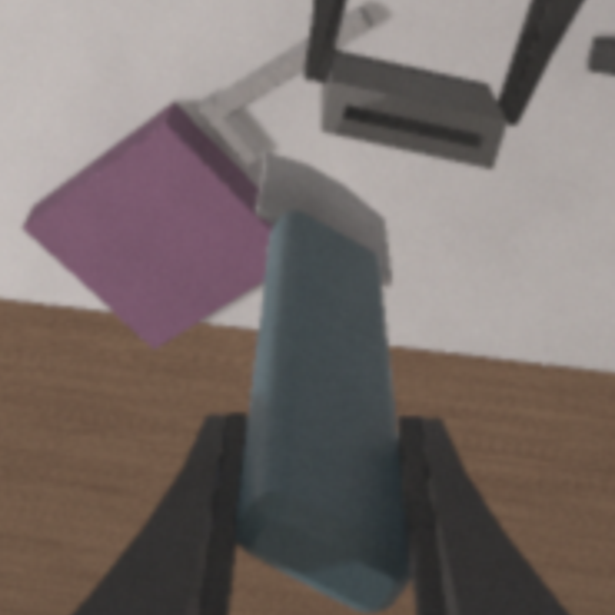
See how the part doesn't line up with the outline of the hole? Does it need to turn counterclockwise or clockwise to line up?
counterclockwise
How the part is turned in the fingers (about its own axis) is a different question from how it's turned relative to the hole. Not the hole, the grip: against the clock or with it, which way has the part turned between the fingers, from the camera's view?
with
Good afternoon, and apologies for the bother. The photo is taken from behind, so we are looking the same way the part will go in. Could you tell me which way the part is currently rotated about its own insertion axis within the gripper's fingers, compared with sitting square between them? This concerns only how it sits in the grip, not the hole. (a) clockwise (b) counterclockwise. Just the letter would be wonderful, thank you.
a
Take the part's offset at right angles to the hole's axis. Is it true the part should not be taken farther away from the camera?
Yes
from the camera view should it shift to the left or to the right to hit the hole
to the right
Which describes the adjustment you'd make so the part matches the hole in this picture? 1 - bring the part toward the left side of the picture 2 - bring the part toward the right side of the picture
2
